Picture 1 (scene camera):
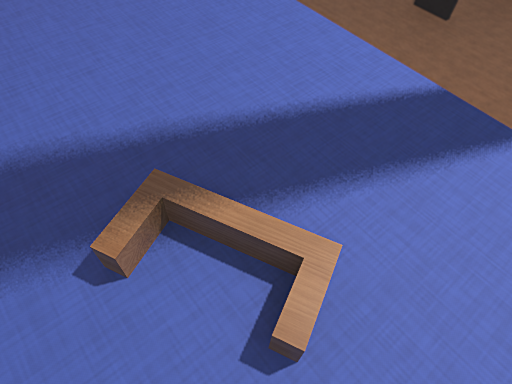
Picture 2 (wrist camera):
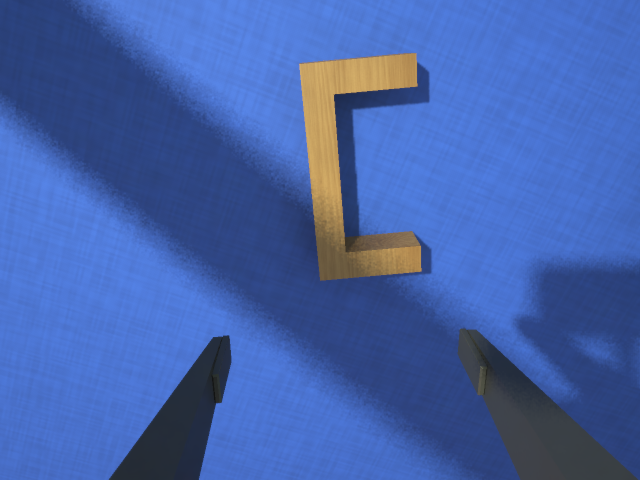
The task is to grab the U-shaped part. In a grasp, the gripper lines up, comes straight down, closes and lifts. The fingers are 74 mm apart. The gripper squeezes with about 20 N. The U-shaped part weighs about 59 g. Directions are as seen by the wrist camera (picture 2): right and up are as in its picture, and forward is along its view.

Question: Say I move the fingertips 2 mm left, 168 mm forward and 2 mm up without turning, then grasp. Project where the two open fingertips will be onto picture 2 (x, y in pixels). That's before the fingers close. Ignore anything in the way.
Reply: (271, 289) and (385, 286)

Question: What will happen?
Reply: The fingers miss it, and close on air.

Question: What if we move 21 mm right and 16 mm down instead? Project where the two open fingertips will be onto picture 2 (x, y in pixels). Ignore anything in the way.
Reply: (295, 396) and (522, 389)

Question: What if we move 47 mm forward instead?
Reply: (249, 324) and (427, 319)

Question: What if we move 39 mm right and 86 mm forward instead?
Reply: (340, 311) and (490, 307)

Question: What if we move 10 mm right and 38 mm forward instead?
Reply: (273, 327) and (458, 322)
